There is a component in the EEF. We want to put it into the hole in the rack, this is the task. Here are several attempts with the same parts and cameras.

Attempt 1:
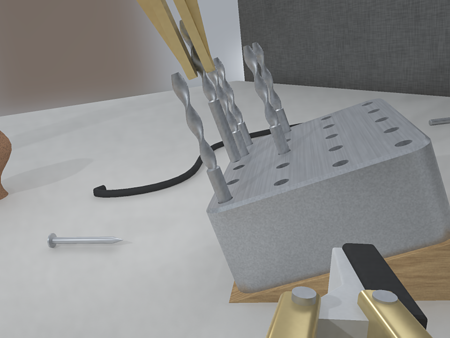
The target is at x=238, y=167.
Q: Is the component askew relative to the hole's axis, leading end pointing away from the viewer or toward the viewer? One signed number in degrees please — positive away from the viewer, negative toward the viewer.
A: 0.0
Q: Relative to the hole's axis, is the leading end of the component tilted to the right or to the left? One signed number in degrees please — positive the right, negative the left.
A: 0.0
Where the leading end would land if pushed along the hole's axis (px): x=238, y=167
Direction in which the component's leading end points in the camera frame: [0.36, 0.91, 0.22]

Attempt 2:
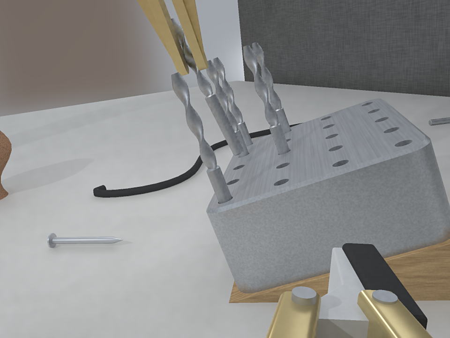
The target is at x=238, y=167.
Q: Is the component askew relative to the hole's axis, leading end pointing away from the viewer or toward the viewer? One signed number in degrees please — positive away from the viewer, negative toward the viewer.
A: -1.0
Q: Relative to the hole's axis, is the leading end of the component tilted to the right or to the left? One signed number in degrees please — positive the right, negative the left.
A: 6.0
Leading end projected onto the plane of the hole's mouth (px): x=243, y=164
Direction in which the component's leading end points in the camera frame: [0.45, 0.87, 0.19]

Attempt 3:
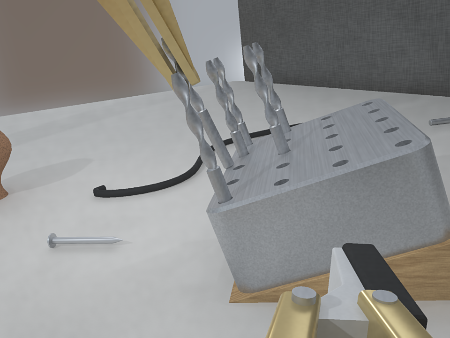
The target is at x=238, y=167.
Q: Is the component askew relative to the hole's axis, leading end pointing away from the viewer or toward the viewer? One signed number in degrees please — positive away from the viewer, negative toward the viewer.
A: 0.0
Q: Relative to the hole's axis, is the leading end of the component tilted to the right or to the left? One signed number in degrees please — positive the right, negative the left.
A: 5.5
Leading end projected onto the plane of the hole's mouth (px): x=229, y=167
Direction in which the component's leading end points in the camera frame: [0.45, 0.87, 0.21]

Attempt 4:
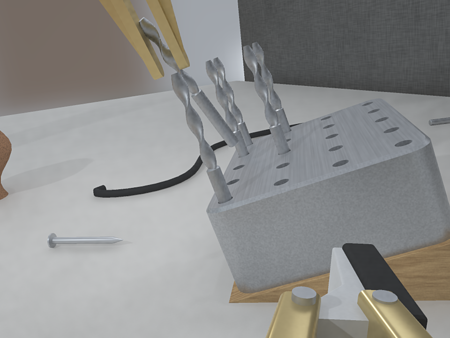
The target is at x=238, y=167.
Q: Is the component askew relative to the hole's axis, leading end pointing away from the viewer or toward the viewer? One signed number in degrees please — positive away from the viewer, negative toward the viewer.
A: 13.2
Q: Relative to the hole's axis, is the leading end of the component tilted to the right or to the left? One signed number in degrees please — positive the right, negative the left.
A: 14.6
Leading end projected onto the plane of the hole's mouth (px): x=243, y=166
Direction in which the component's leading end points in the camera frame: [0.56, 0.72, 0.41]

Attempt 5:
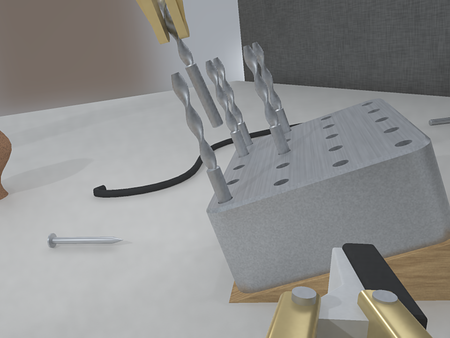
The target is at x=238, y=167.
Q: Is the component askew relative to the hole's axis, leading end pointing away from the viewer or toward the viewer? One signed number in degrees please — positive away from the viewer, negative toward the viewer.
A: 2.7
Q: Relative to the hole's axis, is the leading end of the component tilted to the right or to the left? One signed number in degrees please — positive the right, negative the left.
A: 3.6
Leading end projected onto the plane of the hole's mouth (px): x=235, y=168
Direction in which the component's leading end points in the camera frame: [0.41, 0.87, 0.26]

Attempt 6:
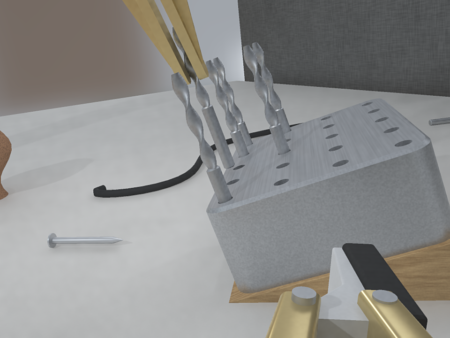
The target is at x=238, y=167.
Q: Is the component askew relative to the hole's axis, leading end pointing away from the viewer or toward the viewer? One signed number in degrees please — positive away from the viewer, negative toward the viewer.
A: 1.6
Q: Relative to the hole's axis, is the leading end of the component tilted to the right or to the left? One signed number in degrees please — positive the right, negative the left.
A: -0.1
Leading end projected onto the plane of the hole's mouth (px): x=231, y=170
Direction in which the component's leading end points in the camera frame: [0.35, 0.90, 0.24]

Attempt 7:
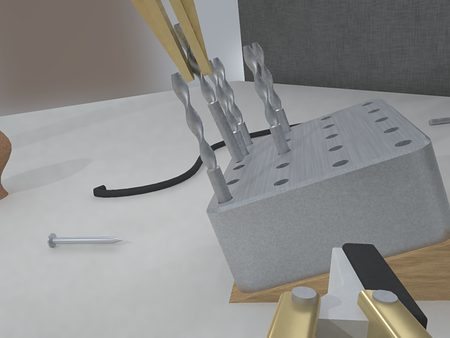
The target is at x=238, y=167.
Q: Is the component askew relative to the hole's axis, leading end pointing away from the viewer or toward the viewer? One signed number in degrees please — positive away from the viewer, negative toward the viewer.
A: -0.3
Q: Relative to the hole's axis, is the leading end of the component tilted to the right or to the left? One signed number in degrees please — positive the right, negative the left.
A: 3.7
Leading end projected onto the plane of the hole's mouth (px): x=241, y=166
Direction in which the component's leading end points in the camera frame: [0.42, 0.88, 0.21]

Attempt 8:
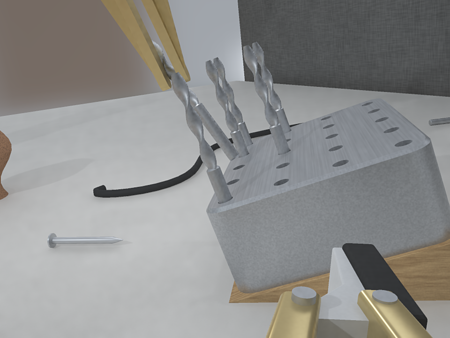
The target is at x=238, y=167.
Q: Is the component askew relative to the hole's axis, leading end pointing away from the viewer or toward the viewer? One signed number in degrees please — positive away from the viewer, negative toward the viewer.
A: -10.1
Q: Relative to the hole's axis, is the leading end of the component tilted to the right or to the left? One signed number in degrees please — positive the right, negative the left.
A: 15.4
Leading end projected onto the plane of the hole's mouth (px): x=238, y=167
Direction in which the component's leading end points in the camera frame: [0.60, 0.80, 0.03]
